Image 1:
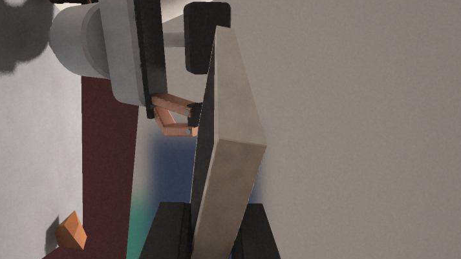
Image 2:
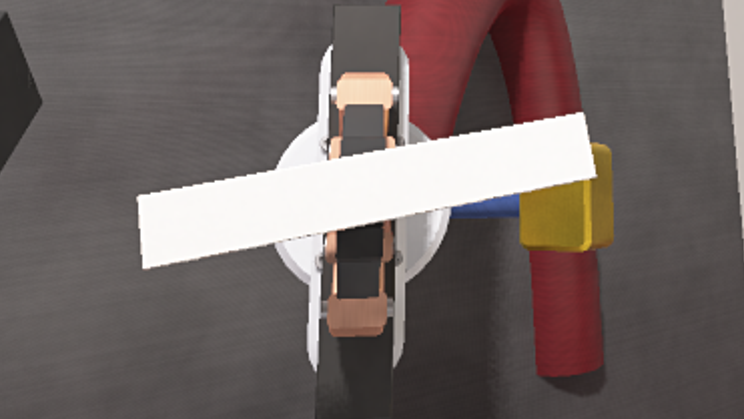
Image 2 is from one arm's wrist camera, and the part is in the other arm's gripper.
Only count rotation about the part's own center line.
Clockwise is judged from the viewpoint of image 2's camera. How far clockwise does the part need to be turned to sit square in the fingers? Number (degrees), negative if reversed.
9.9
